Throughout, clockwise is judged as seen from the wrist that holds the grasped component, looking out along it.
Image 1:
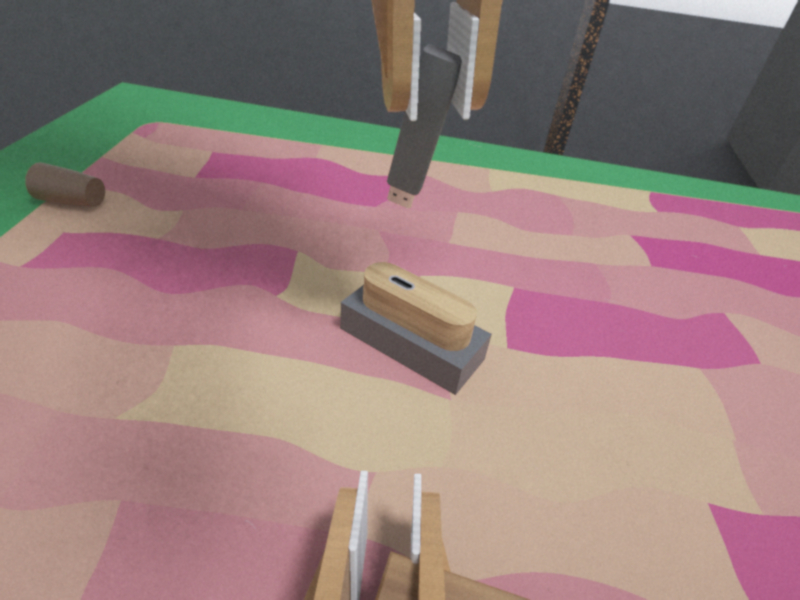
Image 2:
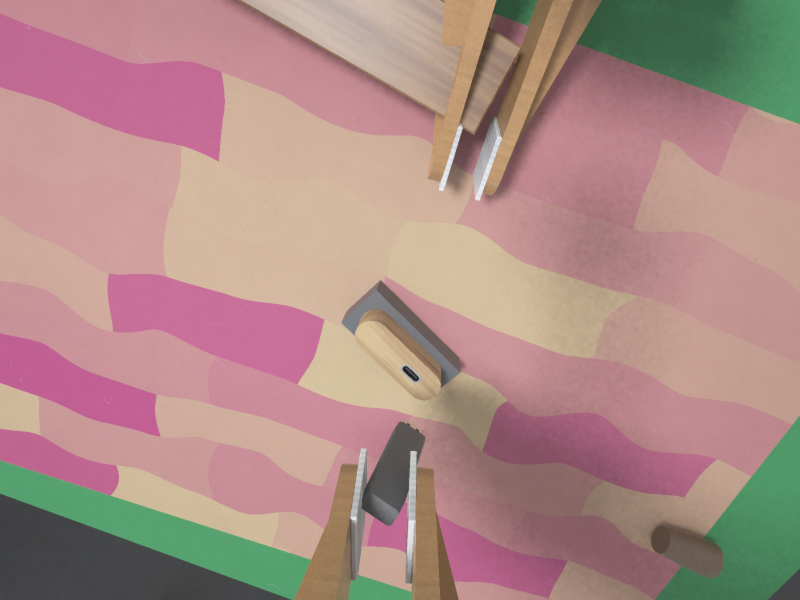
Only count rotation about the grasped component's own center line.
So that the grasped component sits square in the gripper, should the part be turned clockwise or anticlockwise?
anticlockwise

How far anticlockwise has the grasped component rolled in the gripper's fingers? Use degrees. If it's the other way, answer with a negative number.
-28
